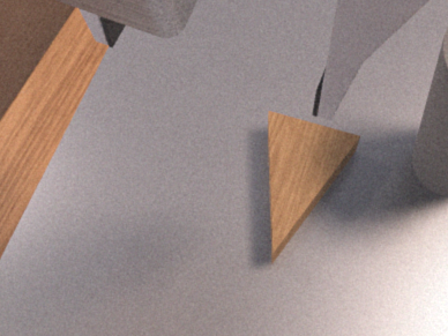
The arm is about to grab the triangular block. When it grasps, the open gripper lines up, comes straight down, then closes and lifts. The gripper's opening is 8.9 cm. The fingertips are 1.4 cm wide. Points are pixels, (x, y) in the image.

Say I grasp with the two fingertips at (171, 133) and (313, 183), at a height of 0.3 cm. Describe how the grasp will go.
A finger hits the triangular block on the way in.
